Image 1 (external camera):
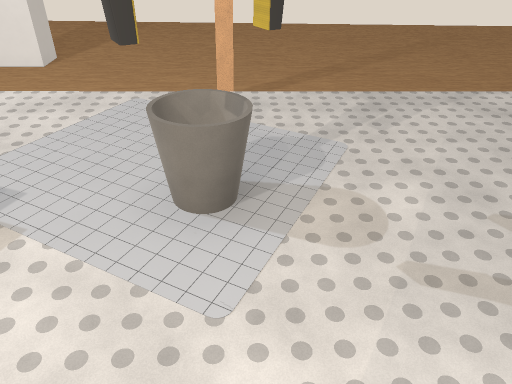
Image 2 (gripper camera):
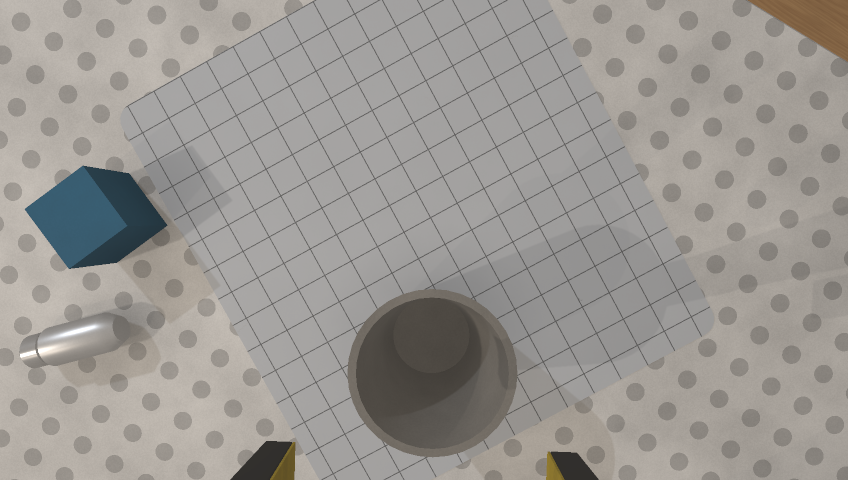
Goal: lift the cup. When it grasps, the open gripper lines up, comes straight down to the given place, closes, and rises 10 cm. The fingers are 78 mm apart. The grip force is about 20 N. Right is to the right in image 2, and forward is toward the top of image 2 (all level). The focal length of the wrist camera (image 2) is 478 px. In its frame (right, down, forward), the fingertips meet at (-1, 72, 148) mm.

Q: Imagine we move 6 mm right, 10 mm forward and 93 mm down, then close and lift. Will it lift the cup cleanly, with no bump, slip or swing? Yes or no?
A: Yes

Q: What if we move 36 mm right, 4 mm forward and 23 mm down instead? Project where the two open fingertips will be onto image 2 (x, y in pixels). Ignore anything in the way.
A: (411, 425) and (629, 433)

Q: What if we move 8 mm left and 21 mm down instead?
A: (290, 437) and (509, 445)
